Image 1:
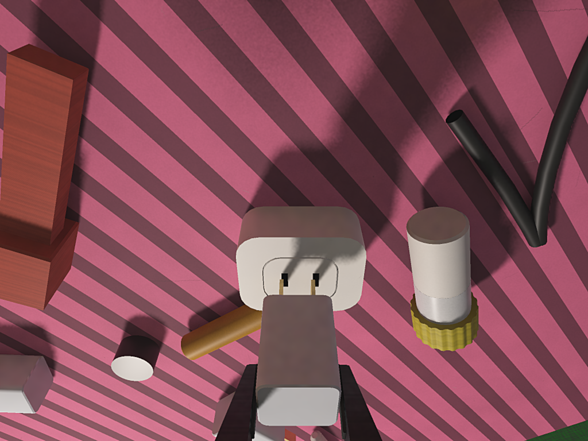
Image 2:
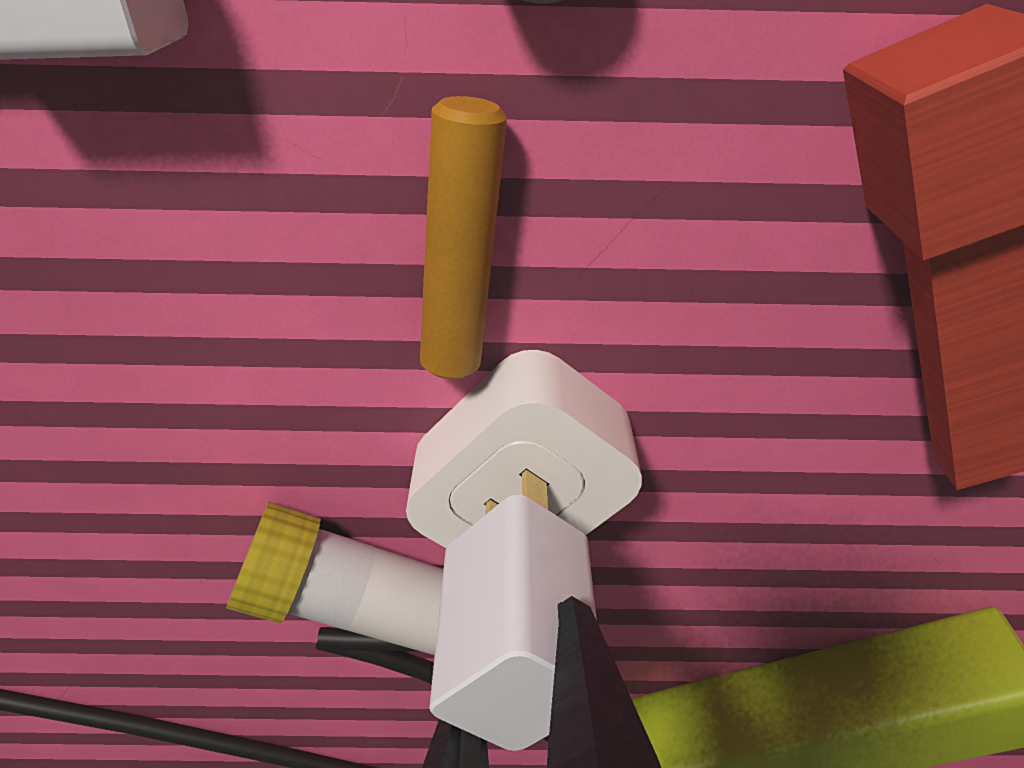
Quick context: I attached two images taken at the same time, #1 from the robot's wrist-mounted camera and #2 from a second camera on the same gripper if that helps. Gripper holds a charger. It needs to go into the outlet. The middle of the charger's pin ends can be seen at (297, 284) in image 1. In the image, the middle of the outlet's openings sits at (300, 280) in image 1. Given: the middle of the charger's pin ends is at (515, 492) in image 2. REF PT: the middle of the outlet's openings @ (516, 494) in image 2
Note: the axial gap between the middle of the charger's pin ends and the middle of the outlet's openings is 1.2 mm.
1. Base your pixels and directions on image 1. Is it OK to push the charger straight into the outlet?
No. Move the charger 1.3 mm right and 1.3 mm closer to the camera. Then guide it straight in.

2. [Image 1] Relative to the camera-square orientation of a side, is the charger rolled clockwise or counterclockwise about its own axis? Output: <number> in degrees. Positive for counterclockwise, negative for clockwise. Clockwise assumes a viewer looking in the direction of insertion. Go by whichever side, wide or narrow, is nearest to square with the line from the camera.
-1.0

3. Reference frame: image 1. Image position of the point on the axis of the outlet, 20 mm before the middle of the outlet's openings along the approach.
(300, 318)

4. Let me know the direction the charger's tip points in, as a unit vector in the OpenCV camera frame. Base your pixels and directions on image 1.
[0.00, -0.58, 0.81]

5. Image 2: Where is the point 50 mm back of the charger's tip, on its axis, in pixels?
(516, 691)

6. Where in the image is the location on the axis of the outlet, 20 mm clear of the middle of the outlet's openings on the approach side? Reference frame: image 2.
(516, 560)

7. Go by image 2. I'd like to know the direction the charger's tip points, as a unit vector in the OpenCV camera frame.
[0.00, -0.58, 0.81]

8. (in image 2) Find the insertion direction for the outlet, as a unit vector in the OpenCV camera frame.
[0.00, -0.58, 0.81]

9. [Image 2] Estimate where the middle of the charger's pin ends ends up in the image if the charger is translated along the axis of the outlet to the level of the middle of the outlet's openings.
(515, 488)

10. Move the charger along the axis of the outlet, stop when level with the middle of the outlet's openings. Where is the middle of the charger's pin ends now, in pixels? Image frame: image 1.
(297, 282)
